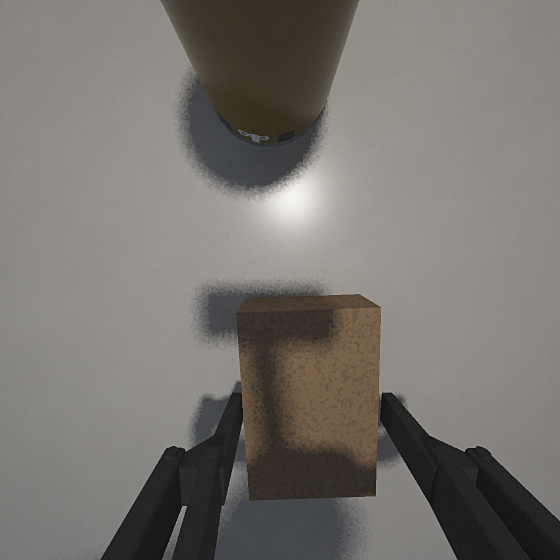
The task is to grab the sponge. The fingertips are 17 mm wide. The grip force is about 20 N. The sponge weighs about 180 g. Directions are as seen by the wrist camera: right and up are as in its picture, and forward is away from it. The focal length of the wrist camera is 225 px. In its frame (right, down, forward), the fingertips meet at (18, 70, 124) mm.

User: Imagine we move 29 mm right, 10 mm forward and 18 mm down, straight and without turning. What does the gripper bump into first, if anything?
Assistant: The sponge
